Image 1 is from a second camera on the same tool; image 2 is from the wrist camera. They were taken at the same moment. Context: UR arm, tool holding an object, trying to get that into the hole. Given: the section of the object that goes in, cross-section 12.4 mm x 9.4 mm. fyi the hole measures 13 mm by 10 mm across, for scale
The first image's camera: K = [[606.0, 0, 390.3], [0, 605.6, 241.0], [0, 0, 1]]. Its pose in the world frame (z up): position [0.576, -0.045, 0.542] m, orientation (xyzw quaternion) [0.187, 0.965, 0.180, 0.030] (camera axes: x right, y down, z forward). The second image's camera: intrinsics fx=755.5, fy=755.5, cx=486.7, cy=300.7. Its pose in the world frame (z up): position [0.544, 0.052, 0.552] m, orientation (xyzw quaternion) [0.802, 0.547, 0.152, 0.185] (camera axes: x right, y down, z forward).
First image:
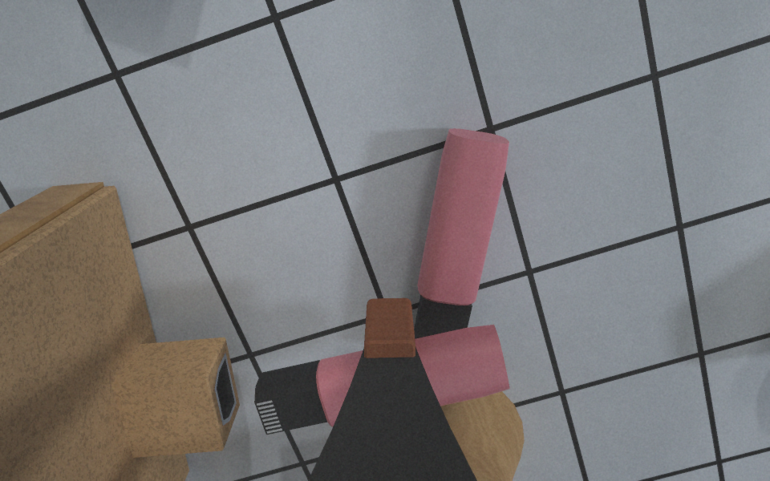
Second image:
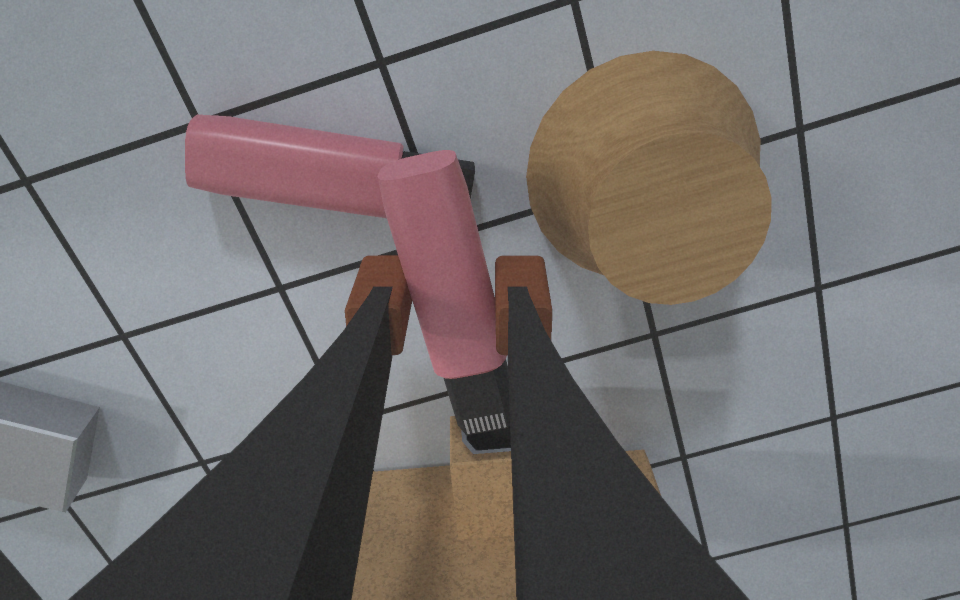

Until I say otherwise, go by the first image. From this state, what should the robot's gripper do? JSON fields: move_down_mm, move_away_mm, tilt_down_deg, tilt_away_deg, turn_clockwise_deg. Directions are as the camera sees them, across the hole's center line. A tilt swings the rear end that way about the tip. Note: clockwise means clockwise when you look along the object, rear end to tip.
{"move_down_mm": -4.0, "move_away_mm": 8.4, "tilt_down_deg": 7, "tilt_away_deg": 5, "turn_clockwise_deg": -2}
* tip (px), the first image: (264, 406)
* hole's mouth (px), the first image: (225, 392)
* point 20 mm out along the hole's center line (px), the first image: (306, 385)
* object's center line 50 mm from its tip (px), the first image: (478, 361)
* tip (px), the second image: (487, 418)
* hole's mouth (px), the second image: (495, 434)
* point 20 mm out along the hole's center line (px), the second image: (489, 358)
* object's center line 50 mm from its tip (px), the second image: (424, 192)
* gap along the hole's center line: 11.6 mm
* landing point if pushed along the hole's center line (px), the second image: (491, 462)
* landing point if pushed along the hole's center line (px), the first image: (214, 410)
